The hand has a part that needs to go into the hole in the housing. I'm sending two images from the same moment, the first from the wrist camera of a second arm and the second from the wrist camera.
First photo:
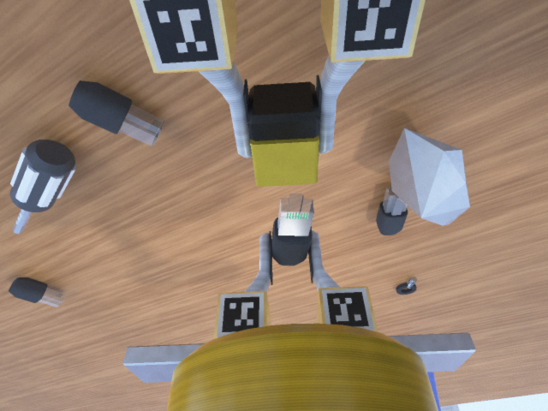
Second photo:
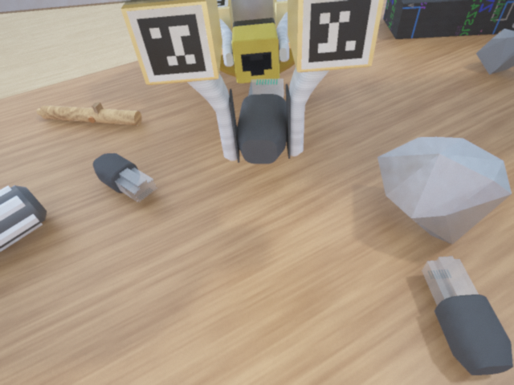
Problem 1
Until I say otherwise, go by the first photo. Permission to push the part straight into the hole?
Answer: No. Swing the part's back end 7° right and 3° towards the camera, pivoting on its tip. Shift the part 3 mm left and 1 mm towards the camera. Then push it straight in.
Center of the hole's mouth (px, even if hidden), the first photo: (285,166)
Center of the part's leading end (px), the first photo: (297,204)
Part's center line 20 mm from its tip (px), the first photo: (291,236)
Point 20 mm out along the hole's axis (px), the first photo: (287,208)
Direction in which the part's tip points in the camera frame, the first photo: [0.07, -0.63, -0.78]
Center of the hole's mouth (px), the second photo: (256,61)
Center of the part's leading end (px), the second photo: (267,86)
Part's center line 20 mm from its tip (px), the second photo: (263,120)
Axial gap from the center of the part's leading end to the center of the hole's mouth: 19 mm
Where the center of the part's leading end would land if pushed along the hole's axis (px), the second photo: (265,63)
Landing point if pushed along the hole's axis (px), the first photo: (296,163)
